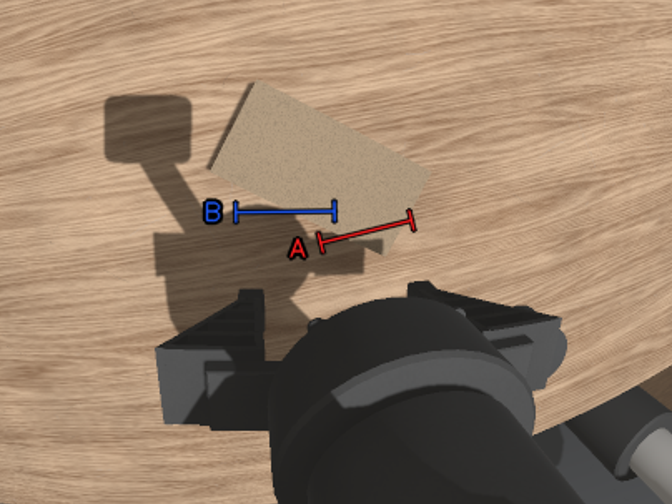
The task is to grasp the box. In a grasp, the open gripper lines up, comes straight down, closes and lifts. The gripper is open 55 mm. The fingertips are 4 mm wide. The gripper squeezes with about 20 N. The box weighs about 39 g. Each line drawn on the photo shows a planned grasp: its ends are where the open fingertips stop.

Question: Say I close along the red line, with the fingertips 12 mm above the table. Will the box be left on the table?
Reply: Yes
